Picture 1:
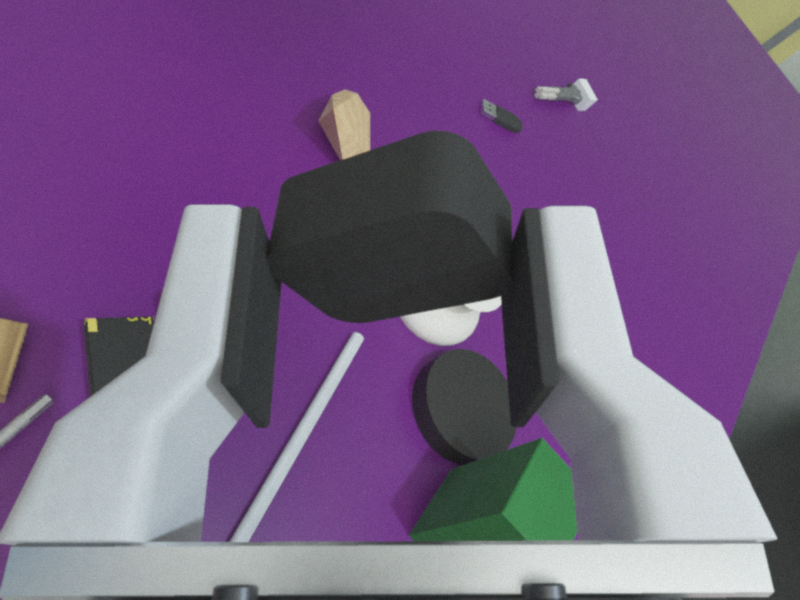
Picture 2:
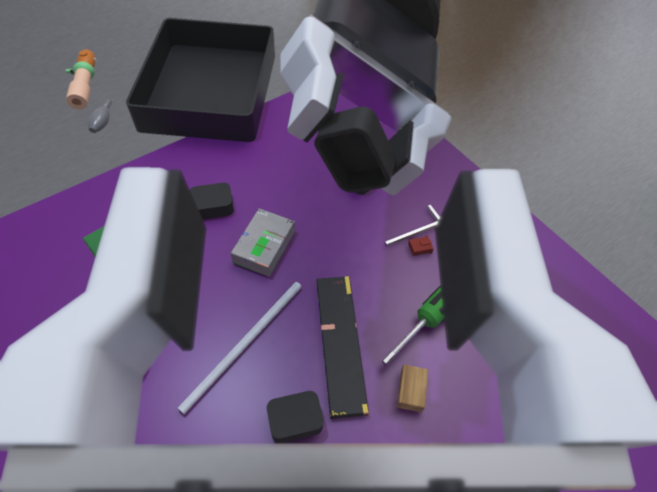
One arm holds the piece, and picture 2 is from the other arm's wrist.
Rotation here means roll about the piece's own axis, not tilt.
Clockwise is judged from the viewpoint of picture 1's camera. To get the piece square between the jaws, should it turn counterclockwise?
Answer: No
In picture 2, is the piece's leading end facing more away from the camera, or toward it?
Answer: Toward
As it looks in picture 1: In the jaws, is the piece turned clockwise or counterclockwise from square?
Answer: Counterclockwise
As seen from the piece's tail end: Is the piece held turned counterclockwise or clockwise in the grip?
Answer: Counterclockwise
